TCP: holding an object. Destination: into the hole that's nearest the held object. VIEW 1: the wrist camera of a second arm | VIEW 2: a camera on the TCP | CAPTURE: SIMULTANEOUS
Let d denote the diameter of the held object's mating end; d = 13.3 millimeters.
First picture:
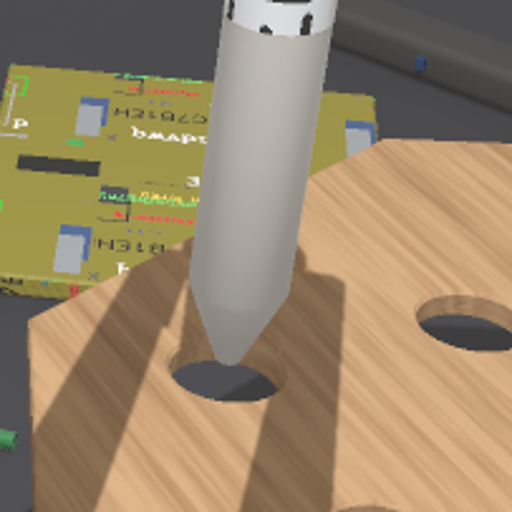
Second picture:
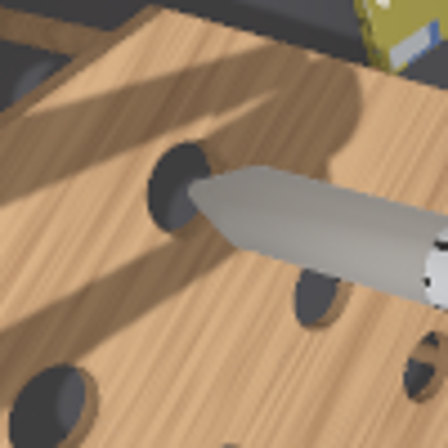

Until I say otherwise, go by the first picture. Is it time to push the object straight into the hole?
Yes. It's lined up and straight, so slide it straight in.
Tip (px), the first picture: [227, 358]
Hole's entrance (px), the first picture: [226, 368]
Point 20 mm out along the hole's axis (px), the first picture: [244, 242]
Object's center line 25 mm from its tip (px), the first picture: [251, 198]
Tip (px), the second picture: [197, 191]
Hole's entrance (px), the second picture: [189, 189]
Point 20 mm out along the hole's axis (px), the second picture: [284, 216]
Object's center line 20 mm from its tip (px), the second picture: [291, 218]
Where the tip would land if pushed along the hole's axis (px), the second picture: [189, 189]
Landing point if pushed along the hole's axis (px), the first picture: [226, 368]
